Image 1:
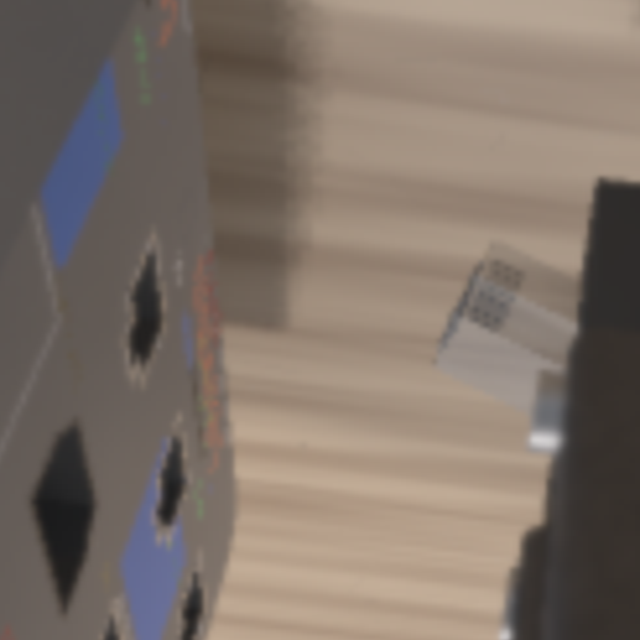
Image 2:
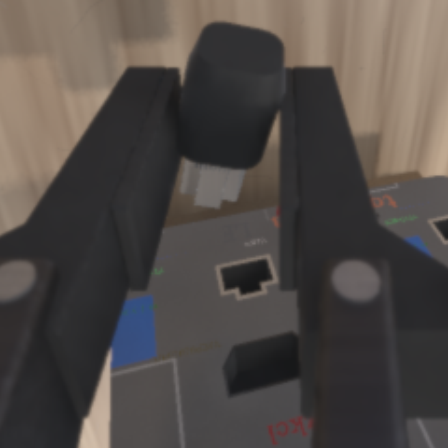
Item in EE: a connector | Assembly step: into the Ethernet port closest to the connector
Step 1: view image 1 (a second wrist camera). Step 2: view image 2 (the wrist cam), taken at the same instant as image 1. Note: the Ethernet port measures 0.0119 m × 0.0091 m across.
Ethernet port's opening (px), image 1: [147, 309]
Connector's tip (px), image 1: [463, 302]
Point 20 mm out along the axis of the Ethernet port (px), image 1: [358, 336]
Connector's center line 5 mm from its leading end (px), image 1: [511, 326]
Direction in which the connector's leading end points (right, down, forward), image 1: [-0.90, -0.44, 0.02]
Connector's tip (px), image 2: [210, 184]
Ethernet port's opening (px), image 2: [246, 274]
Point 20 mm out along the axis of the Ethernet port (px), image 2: [243, 213]
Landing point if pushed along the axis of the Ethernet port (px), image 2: [219, 279]
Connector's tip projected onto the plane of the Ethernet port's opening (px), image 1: [141, 260]
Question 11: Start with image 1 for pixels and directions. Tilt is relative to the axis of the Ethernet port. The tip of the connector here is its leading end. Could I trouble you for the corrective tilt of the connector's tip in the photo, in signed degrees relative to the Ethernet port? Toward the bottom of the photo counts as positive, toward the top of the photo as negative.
+19°
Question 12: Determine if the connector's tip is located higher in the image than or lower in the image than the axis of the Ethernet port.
Higher
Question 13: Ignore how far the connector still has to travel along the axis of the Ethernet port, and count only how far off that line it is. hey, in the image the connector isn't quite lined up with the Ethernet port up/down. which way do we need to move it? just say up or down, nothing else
down
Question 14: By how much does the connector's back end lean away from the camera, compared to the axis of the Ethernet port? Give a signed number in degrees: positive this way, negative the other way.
-3
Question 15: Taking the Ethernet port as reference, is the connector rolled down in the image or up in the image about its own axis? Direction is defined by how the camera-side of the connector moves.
Up
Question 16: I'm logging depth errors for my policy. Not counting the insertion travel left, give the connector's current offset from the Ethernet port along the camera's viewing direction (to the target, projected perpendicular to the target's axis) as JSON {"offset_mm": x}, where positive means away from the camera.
{"offset_mm": -4.9}
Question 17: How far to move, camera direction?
4.9 mm away from the camera.
